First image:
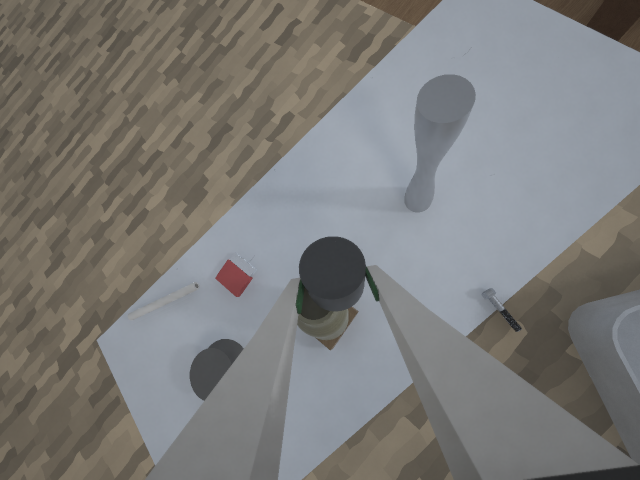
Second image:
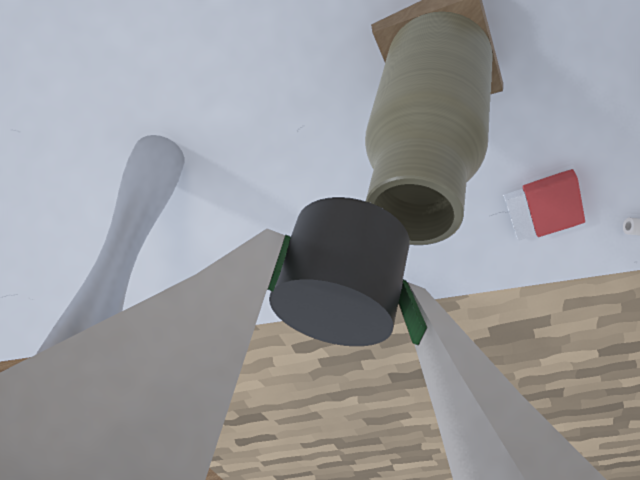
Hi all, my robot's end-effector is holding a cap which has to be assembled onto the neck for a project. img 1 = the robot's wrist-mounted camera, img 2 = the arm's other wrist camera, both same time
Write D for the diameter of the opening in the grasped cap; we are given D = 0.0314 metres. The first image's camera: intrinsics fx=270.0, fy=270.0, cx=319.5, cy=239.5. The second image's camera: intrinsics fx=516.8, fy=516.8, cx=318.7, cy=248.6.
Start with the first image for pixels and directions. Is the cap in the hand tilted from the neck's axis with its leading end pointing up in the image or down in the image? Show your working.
Leading end at (335,282)
20 mm back along its center line: (332,271)
If it were straight, that would be at (333,273)
The difference has a component of 2.6 px up in the image
At about 1.83 px/mm, that's 2.6 / 1.83 = 1.4 mm
Its rear end leans asin(1.4 / 20) = 4° that way, so its leading end points down in the image
Answer: down
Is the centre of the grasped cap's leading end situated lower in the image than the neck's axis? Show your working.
Leading end at (335,282), neck at (314,299)
Gap along the axis ≈ 11.9 mm
Pushed straight on, it lands at (336,287)
Its miss has a component of 12.3 px up in the image
Scale that way ≈ 1.57 px/mm
Offset = 12.3 / 1.57 = 7.8 mm
Answer: no
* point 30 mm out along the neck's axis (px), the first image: (306,289)
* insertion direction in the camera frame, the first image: [0.11, 0.38, 0.92]
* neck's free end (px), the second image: (412,214)
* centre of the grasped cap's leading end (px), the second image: (352,235)
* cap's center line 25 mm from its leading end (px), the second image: (332,307)
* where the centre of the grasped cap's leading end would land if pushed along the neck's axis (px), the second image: (359,207)
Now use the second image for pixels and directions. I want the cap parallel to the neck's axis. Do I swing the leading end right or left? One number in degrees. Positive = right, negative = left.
-1
